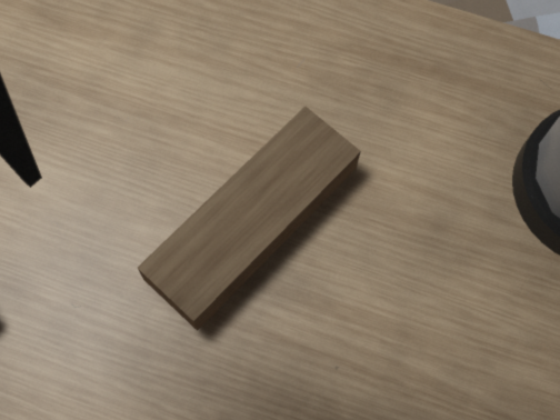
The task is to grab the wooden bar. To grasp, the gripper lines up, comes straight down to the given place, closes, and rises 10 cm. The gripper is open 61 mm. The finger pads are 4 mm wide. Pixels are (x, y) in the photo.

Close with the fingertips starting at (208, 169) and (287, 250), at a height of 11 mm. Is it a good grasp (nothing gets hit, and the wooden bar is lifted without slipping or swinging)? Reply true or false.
true
